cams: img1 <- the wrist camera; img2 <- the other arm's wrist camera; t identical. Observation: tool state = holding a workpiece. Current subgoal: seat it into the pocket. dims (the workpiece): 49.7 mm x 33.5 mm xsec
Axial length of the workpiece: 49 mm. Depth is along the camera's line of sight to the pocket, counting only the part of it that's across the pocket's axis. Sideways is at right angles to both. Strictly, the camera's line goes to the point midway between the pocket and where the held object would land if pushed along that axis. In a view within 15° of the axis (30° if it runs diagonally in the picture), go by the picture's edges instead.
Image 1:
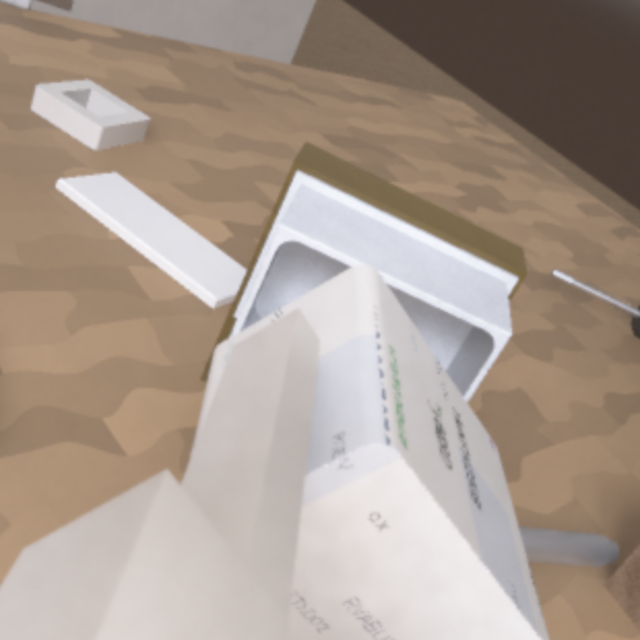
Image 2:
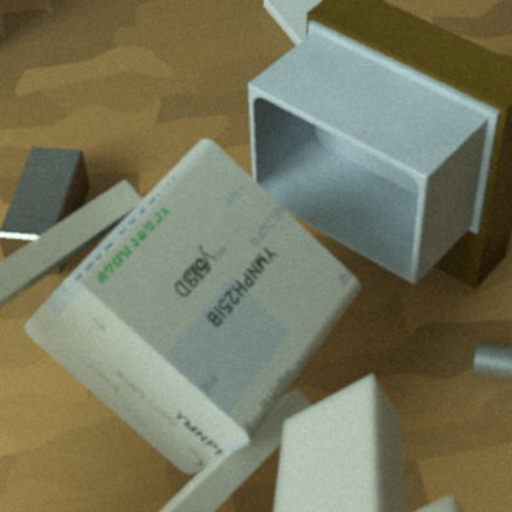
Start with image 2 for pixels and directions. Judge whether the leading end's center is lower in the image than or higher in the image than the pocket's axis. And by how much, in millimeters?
3 mm higher

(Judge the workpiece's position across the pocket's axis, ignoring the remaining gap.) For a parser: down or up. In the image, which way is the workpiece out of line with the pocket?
up

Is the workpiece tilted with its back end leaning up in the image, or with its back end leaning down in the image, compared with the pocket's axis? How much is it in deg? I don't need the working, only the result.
6° down

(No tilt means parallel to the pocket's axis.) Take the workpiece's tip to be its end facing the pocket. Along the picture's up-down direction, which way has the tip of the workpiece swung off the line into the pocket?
Upward

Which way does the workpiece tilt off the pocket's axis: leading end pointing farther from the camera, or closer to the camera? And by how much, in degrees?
5° farther

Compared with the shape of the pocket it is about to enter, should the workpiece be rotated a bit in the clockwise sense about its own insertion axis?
No

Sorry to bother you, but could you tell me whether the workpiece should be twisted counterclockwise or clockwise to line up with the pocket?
Counterclockwise

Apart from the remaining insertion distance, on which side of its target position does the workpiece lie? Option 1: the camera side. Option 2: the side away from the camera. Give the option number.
1

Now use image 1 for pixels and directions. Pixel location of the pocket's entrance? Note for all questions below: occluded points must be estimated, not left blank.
(359, 351)

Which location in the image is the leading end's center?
(361, 406)

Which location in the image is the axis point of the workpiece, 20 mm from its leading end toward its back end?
(365, 475)

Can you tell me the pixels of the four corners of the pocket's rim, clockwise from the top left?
(283, 233), (501, 337), (426, 455), (225, 364)

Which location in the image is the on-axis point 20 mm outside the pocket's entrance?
(348, 399)

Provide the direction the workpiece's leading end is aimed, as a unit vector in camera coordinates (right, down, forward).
[-0.02, -0.54, 0.84]

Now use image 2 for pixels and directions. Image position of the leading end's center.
(253, 240)

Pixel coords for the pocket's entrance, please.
(332, 186)

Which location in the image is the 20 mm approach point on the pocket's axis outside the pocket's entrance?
(283, 231)

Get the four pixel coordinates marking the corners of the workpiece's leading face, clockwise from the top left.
(206, 133), (365, 287), (295, 333), (148, 196)

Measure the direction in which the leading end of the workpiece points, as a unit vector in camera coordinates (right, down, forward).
[0.48, -0.66, 0.58]

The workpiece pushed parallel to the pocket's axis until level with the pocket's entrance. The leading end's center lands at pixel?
(335, 167)

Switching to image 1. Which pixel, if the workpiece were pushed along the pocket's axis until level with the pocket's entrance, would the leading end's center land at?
(376, 327)

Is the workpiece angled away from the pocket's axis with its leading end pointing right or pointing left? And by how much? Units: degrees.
8° left

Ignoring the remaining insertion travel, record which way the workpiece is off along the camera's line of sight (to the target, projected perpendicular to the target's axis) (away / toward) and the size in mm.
Toward, 7 mm

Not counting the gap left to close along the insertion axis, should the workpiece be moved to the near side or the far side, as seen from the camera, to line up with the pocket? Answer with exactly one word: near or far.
far
